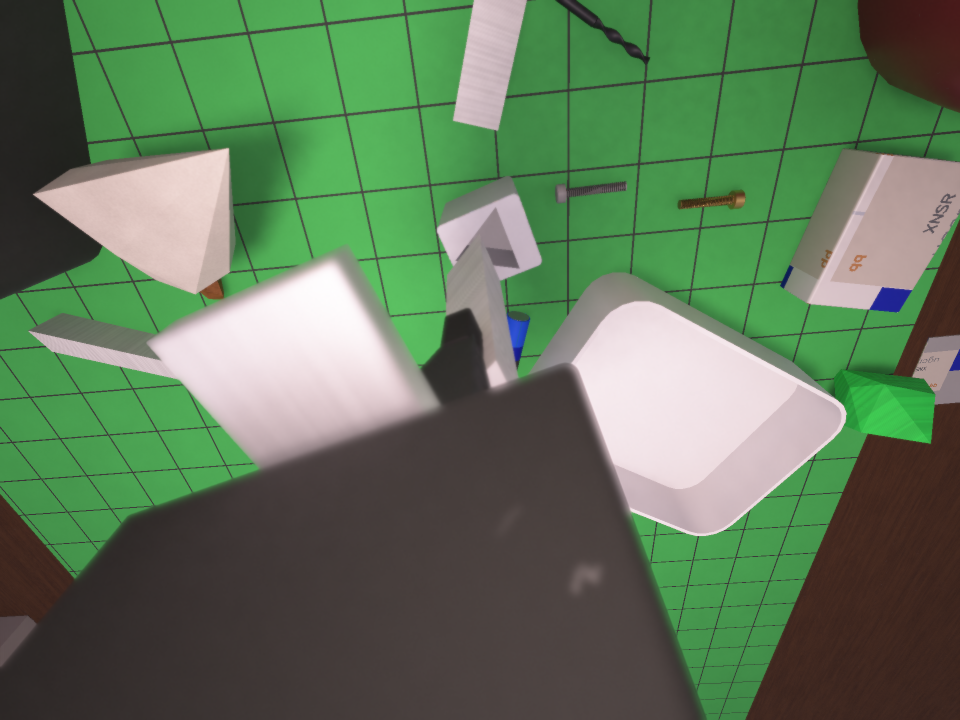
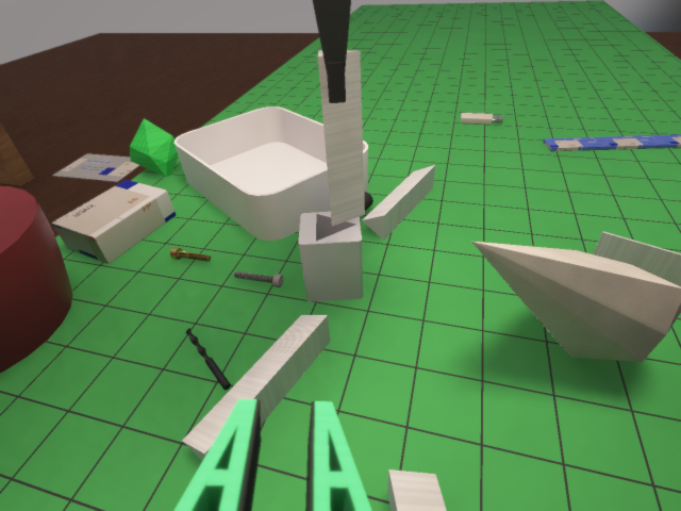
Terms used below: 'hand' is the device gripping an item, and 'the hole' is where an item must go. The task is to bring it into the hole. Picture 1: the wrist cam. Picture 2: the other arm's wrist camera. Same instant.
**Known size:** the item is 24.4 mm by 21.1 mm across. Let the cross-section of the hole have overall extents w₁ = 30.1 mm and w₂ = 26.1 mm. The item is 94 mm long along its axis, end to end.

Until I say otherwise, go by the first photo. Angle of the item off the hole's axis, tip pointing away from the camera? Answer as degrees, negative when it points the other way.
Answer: -6
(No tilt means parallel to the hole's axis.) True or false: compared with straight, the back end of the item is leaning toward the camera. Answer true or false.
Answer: false
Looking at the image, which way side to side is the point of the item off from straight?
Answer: Left
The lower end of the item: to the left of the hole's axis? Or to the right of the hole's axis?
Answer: Left
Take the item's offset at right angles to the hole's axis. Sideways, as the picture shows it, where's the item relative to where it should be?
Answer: Too far left
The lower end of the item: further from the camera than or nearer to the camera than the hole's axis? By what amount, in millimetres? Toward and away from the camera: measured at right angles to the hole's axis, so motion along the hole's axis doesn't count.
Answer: Further, 6 mm
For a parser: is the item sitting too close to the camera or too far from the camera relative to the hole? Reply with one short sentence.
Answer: It is too far from the camera.
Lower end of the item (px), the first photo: [475, 263]
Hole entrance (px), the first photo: [490, 246]
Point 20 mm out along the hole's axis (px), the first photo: [491, 260]
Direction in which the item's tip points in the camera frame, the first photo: [-0.05, -0.59, 0.81]
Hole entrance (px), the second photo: [329, 226]
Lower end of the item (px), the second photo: [342, 216]
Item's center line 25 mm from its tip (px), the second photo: [340, 179]
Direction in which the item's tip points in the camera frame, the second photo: [0.06, 0.83, 0.55]
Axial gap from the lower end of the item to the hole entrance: 5 mm
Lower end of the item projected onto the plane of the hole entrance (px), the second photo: [343, 222]
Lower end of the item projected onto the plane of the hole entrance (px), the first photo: [475, 259]
